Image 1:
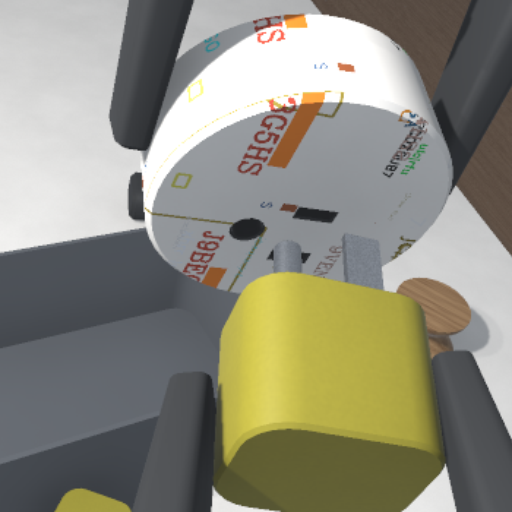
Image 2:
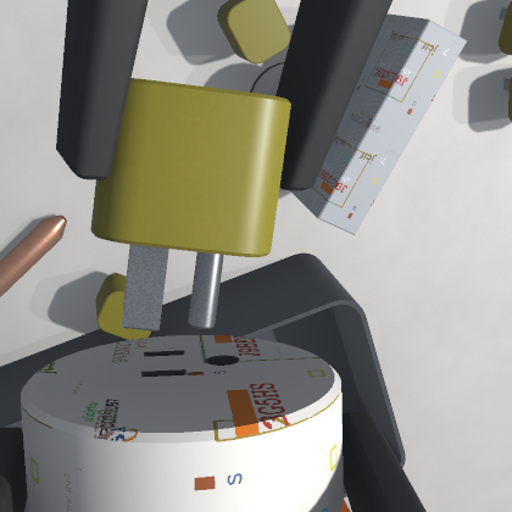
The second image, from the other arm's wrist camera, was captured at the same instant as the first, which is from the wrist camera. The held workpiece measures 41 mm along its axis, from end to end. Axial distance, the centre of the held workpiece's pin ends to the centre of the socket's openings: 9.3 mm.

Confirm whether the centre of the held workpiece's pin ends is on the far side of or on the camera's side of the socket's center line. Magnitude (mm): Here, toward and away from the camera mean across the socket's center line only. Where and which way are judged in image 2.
6.8 mm to the camera's side
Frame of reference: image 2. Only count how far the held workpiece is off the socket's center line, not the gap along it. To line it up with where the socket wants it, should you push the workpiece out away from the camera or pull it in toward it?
Push out
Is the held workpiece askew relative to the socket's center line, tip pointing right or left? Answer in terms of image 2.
Left
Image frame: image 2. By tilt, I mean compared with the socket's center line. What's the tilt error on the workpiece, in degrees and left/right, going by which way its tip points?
10° left
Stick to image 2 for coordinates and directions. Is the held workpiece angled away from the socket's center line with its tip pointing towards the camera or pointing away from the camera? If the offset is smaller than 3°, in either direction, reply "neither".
neither
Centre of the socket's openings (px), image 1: (276, 233)
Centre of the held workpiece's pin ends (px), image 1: (319, 254)
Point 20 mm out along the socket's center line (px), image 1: (294, 326)
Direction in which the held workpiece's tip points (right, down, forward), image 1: [-0.03, -0.69, 0.72]
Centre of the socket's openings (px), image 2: (191, 361)
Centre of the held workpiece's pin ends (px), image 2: (168, 323)
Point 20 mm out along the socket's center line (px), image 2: (186, 256)
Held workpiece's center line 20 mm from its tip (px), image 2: (182, 212)
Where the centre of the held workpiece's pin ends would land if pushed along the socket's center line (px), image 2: (170, 373)
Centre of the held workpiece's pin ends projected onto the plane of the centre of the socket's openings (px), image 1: (310, 213)
